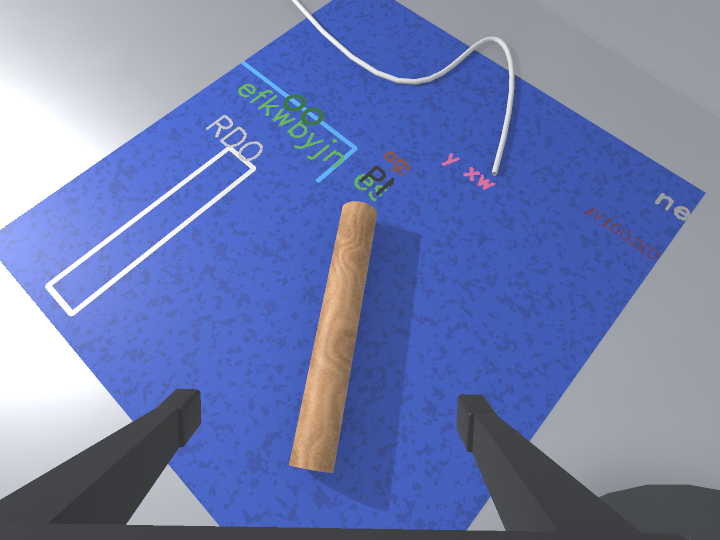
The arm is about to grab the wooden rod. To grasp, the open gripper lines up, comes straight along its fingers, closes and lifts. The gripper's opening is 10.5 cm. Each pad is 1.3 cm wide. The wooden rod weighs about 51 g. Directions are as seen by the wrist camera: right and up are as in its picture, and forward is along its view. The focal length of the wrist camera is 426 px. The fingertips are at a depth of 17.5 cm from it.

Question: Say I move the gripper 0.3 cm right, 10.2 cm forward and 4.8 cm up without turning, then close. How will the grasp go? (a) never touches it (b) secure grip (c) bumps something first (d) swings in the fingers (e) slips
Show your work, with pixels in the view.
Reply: Open fingertips: [265, 282] and [426, 285]
Their height above the table: 1.9 cm
Way in: clear.
The fingers overlap it by 1.1 cm from their tips.
Width at the pads: 2.3 cm
Once gripped, the pads press on it about 20° from head-on.
Weight: about 51 g
Center of mass: [338, 324]
The pads can hold that.
Answer: b

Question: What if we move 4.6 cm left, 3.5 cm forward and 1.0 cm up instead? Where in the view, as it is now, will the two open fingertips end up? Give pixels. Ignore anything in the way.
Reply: [133, 363] and [346, 367]

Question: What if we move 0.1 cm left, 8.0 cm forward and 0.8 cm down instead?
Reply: [249, 377] and [424, 381]

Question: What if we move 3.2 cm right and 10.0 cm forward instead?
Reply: [308, 357] and [470, 360]

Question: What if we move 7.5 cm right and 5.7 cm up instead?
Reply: [383, 267] and [637, 272]
